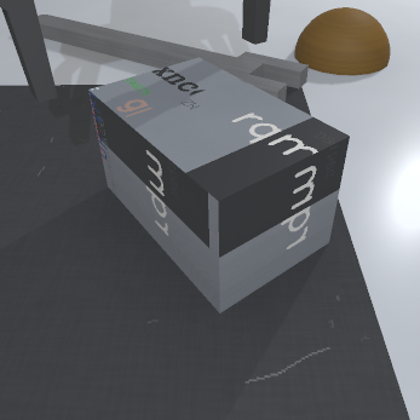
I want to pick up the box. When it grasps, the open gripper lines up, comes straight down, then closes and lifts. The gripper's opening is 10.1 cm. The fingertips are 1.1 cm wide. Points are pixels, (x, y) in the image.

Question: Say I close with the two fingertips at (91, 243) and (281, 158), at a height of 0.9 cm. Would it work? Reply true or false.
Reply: true
